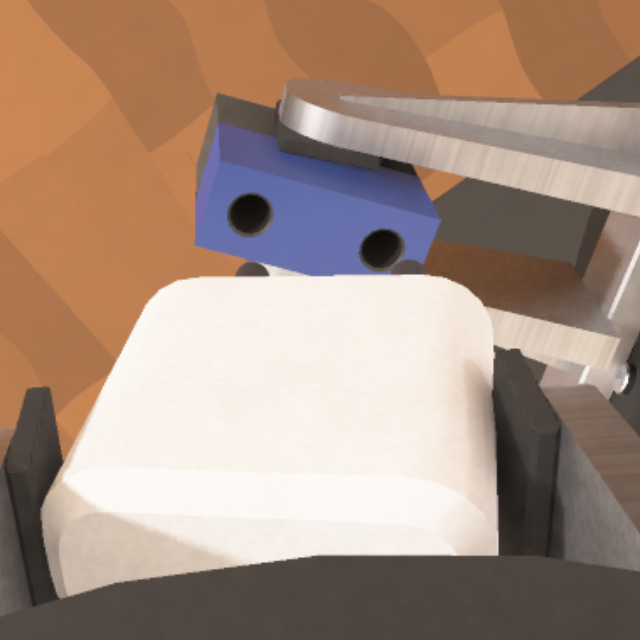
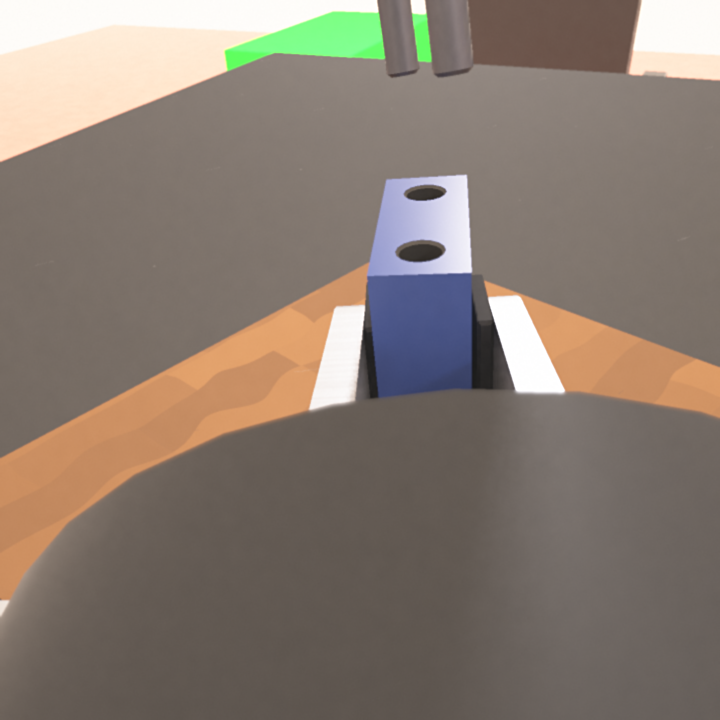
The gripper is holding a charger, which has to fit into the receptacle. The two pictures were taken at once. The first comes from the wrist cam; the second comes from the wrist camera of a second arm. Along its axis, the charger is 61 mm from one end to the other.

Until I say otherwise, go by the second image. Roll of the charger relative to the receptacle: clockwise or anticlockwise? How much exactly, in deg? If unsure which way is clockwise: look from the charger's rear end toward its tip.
21 degrees anticlockwise
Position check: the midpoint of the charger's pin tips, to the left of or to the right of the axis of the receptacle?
right
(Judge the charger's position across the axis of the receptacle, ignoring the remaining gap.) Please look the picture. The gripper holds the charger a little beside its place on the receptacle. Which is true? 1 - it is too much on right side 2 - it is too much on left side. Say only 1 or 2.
1
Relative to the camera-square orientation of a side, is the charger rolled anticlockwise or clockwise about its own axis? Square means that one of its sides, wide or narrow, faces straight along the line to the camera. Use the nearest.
anticlockwise
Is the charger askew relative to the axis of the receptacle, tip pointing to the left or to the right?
right
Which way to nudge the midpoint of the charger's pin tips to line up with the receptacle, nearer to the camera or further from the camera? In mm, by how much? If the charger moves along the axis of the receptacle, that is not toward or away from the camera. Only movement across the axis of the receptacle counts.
0 mm
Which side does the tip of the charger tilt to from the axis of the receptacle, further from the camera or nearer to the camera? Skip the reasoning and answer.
nearer
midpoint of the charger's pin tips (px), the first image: (329, 275)
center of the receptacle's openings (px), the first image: (316, 233)
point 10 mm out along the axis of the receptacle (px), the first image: (323, 259)
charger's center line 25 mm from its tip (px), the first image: (305, 373)
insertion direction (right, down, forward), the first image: [0.05, -0.53, 0.84]
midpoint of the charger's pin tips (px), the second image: (426, 75)
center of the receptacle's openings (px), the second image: (422, 219)
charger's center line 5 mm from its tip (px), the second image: (420, 29)
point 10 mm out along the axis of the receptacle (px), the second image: (419, 145)
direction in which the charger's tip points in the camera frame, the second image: [0.17, 0.89, 0.42]
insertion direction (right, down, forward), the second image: [0.10, 0.81, 0.58]
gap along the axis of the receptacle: 18 mm
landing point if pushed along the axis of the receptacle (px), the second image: (431, 218)
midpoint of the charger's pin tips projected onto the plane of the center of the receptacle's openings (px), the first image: (317, 225)
